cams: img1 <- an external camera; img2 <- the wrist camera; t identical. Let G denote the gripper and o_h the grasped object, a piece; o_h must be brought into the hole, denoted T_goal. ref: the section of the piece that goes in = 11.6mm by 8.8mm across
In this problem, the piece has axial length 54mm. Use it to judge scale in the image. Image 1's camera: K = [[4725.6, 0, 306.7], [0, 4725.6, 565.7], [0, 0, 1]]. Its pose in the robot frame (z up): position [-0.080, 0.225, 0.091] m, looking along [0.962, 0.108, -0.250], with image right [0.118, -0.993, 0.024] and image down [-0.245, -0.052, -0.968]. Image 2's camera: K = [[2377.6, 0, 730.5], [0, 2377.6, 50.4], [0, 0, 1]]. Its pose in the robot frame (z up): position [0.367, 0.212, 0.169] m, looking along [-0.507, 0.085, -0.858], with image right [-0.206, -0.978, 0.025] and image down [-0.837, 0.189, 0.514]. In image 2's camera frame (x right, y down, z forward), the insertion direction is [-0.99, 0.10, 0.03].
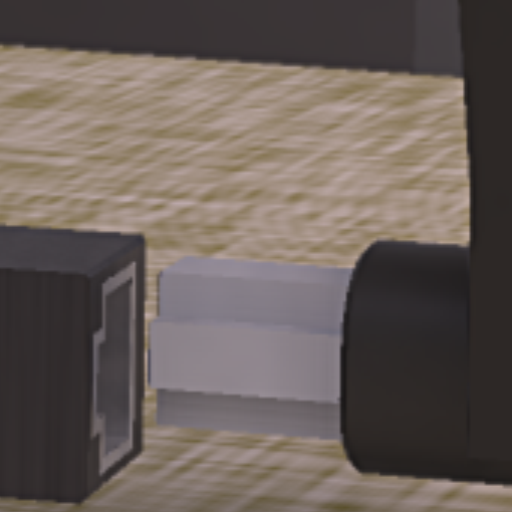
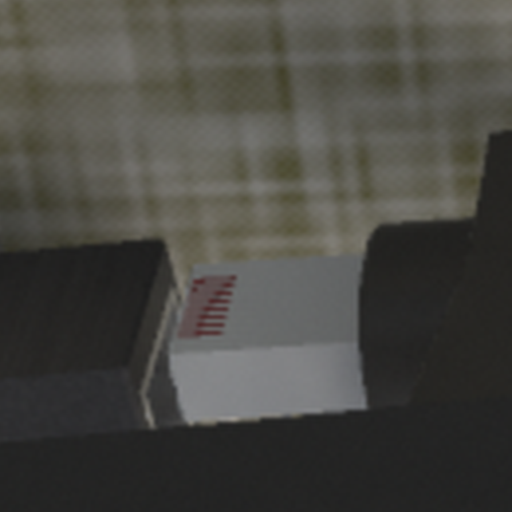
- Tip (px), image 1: (168, 340)
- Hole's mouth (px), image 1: (117, 367)
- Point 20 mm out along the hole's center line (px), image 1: (382, 386)
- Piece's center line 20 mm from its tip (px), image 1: (429, 360)
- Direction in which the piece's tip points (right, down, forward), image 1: [-0.97, -0.09, 0.25]
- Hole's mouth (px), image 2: (169, 381)
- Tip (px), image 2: (186, 341)
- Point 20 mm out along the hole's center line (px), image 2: (415, 358)
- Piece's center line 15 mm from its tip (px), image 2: (375, 329)
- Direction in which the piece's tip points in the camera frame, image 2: [-1.00, 0.07, 0.01]
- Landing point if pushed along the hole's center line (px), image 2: (153, 344)
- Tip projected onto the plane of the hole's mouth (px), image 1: (134, 337)
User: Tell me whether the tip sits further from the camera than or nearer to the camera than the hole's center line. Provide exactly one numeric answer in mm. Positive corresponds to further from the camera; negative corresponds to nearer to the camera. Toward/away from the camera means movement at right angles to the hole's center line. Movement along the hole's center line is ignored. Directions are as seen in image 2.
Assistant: -4
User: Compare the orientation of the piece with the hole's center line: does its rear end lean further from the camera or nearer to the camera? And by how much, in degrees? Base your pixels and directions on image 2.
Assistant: Further, 1°
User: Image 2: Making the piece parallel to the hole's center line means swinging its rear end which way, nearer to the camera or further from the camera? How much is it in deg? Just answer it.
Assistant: Nearer, 1°
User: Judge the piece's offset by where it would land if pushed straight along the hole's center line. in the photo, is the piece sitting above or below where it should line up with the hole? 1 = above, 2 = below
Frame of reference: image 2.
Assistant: 1
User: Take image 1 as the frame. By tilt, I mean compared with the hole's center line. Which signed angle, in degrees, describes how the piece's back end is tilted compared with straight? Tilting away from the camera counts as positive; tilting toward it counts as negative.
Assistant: -2°
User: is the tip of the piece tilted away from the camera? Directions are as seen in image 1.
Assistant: yes
